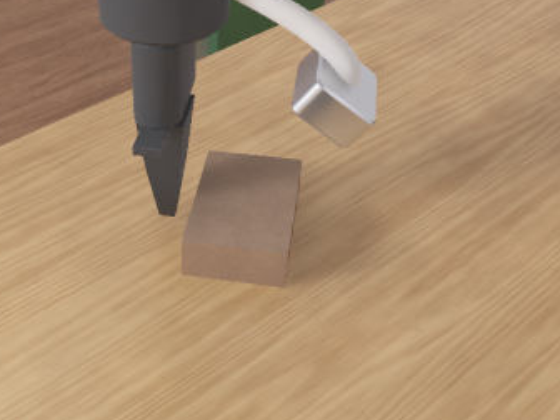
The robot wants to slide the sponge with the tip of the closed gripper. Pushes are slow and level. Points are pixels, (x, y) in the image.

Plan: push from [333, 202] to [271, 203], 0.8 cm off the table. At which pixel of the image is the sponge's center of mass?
[244, 214]

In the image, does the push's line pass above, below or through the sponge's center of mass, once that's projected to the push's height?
Above it

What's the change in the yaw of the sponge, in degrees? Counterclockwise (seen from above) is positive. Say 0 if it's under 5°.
13
